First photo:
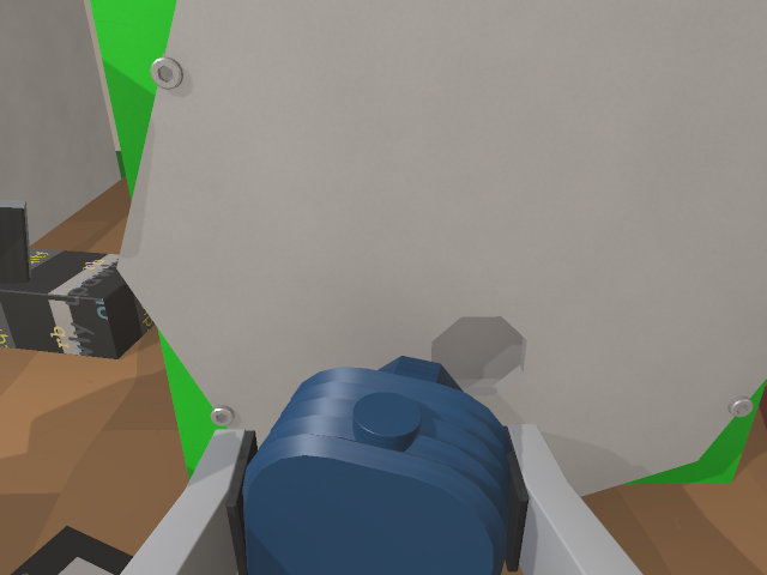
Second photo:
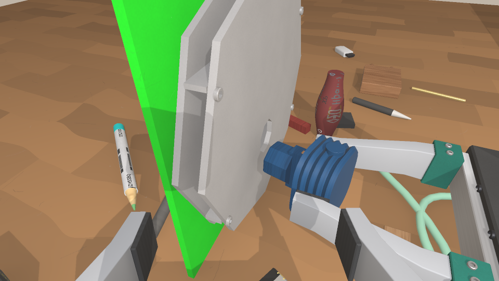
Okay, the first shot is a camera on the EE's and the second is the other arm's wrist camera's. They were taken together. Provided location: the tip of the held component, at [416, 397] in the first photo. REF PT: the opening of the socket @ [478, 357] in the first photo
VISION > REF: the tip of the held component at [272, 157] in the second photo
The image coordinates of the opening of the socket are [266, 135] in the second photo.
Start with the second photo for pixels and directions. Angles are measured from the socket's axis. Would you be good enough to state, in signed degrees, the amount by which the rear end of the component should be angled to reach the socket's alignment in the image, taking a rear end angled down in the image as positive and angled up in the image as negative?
-8°
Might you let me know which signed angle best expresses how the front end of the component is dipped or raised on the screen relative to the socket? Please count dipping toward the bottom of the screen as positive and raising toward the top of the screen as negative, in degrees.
-8°
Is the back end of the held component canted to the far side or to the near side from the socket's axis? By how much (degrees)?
12 degrees to the near side
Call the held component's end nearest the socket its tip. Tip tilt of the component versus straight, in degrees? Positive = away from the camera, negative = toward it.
+12°
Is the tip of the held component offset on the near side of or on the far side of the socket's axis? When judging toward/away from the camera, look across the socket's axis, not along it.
near side
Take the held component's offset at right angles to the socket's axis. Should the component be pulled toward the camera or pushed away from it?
pushed
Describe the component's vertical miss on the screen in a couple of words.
Too far down
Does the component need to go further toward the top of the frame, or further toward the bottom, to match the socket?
Further toward the top
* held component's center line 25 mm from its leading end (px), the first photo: [395, 462]
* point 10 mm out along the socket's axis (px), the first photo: [484, 379]
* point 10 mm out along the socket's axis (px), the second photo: [278, 138]
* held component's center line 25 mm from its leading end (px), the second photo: [302, 170]
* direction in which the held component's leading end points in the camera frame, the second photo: [-0.80, -0.34, 0.49]
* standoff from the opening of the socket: 11.2 mm
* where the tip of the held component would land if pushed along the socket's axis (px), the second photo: [258, 153]
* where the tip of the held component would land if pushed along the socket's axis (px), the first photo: [413, 372]
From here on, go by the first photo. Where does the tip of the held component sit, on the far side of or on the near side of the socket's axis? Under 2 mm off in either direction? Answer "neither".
neither
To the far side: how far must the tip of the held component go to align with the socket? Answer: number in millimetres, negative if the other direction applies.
-0.8
